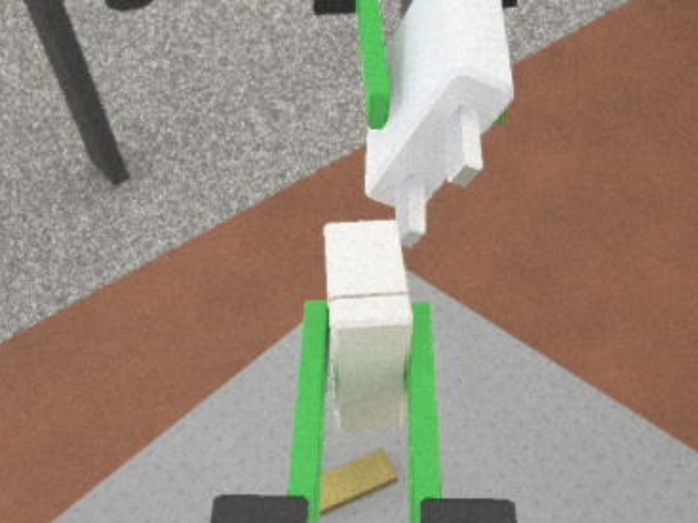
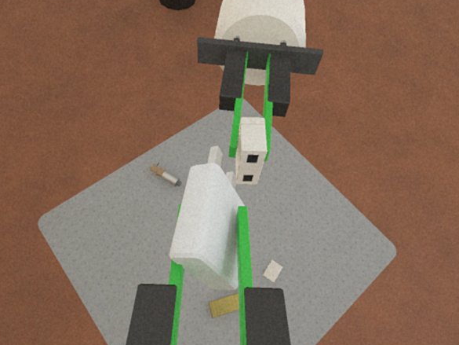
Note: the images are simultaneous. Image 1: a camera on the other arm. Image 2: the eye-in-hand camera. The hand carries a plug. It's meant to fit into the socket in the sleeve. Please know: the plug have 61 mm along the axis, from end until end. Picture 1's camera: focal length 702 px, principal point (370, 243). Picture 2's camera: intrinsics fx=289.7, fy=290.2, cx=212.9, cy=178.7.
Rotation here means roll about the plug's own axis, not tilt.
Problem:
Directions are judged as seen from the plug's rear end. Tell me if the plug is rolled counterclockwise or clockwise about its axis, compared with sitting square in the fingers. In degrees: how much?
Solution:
24 degrees counterclockwise
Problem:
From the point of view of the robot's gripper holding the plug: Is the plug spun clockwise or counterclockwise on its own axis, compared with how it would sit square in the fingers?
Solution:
counterclockwise
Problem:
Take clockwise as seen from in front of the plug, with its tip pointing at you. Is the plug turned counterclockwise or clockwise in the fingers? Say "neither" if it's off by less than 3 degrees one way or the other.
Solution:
clockwise
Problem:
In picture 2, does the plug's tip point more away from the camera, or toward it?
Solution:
away
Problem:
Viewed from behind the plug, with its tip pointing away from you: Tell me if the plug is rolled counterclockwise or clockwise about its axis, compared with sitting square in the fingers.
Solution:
counterclockwise
